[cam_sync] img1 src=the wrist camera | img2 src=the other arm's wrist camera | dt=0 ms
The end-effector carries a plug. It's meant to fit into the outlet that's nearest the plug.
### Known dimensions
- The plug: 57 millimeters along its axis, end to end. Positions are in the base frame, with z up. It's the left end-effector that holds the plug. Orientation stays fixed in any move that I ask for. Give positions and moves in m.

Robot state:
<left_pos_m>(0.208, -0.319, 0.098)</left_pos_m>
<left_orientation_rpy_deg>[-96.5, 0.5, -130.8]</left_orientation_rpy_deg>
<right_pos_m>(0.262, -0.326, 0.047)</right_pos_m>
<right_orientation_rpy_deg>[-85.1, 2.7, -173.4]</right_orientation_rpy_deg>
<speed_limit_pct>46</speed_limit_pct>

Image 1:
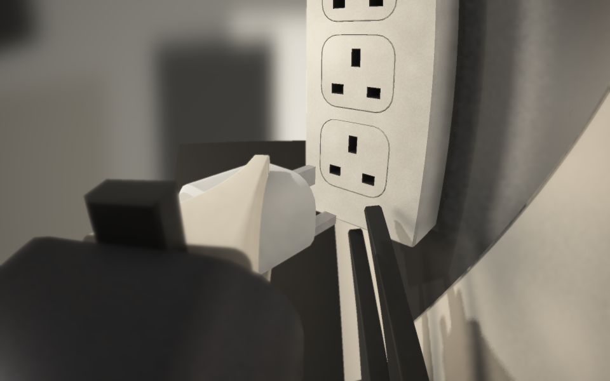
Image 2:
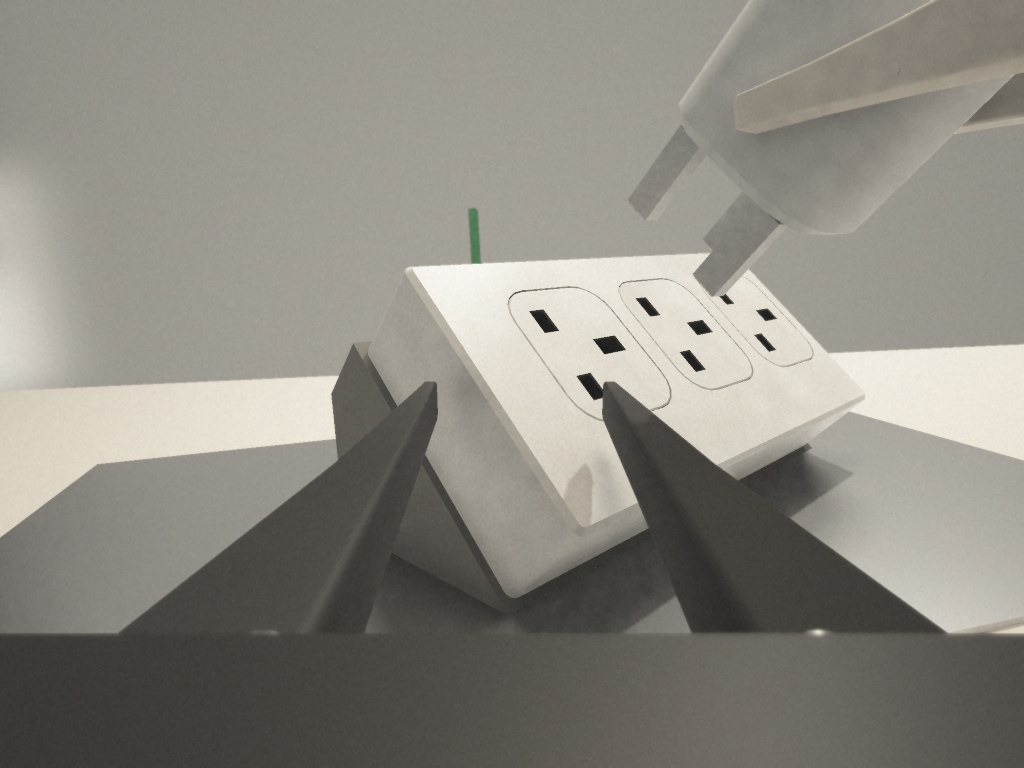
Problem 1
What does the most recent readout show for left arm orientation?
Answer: [-96.5, 0.5, -130.8]
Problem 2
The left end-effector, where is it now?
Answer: (0.208, -0.319, 0.098)
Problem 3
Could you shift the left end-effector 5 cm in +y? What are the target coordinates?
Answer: (0.208, -0.269, 0.098)
